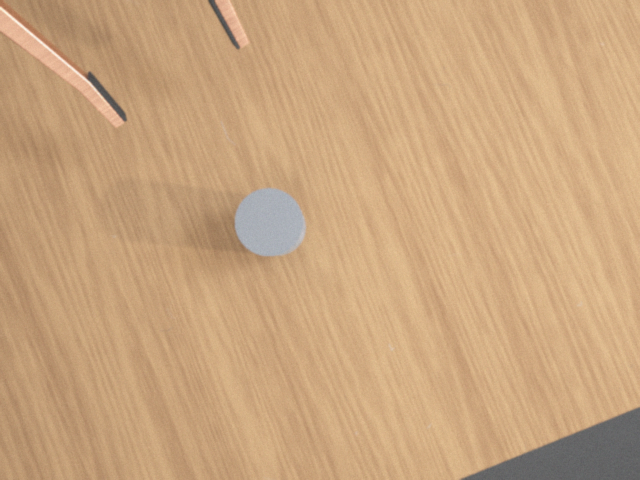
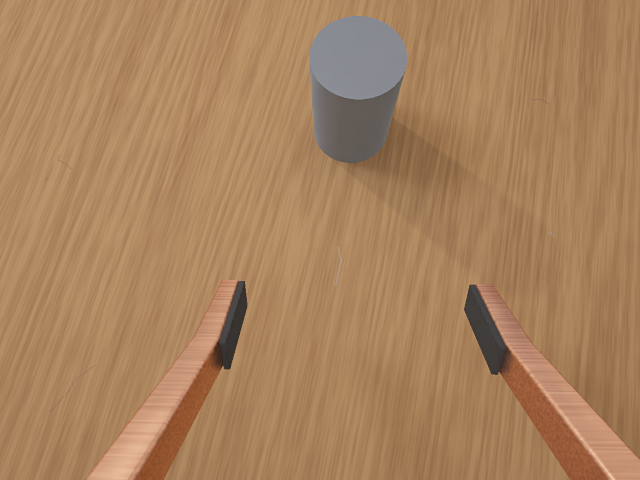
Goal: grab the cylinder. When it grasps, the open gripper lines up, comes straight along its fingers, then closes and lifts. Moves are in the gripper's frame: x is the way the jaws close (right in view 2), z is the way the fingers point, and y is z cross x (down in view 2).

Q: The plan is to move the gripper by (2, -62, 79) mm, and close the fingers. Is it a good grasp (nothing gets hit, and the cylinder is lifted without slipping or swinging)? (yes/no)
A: yes

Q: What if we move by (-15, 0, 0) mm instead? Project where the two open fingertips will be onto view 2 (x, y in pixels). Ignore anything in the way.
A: (205, 292) and (424, 296)
